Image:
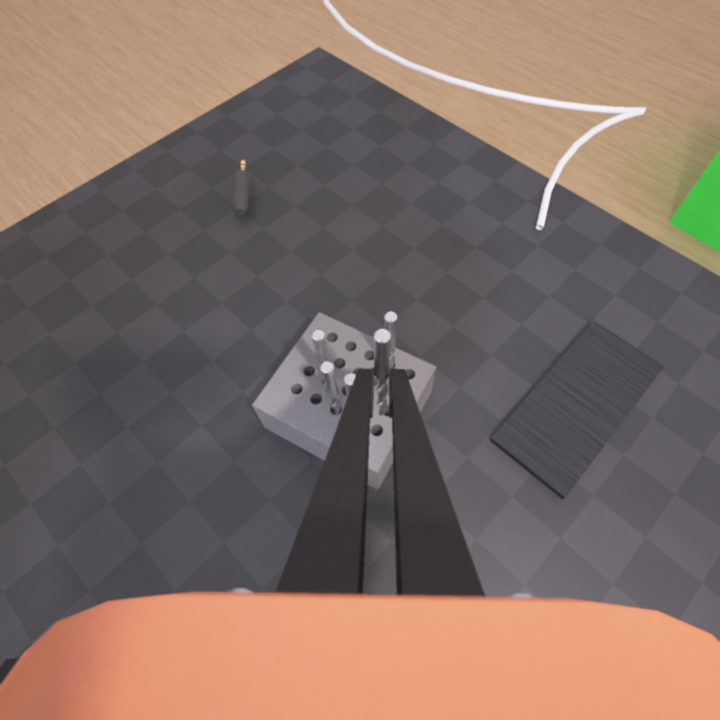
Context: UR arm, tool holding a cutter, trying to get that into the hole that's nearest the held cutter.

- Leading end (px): (380, 410)
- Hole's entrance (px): (376, 430)
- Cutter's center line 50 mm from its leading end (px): (382, 345)
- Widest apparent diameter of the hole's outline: 13 px
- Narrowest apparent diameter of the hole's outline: 12 px
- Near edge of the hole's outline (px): (377, 436)
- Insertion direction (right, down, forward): [0.02, 0.48, 0.88]
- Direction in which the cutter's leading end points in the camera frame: [0.01, 0.50, 0.87]
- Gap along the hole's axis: 2.47 cm
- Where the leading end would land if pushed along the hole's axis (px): (380, 431)
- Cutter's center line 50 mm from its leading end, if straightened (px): (380, 349)
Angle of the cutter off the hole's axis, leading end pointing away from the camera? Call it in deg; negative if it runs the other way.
-1
